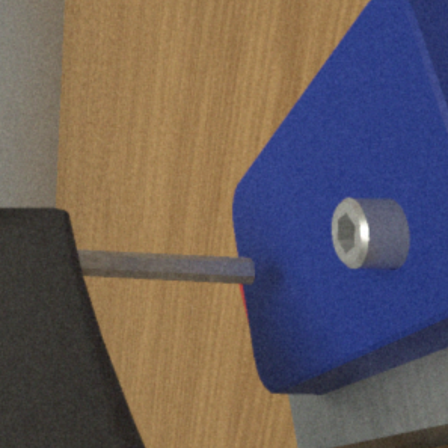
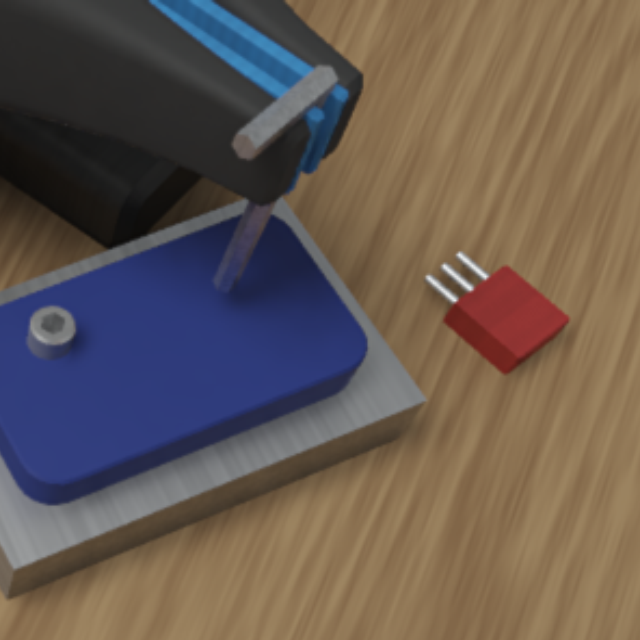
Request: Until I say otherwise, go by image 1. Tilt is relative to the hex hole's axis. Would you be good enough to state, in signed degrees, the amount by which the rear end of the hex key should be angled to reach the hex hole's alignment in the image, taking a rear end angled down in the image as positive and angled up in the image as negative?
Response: +2°
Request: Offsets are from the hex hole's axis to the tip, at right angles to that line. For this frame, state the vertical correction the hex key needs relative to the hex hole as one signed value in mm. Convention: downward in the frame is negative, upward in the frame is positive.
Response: +4.1 mm
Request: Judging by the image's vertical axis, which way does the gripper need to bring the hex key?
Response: Up
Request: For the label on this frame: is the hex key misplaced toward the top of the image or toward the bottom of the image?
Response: Bottom
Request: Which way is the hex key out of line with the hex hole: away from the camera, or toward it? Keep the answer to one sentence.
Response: It is out of line away from the camera.
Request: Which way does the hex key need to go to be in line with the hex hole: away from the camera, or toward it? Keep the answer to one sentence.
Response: It needs to go toward the camera.
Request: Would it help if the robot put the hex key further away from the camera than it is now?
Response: No
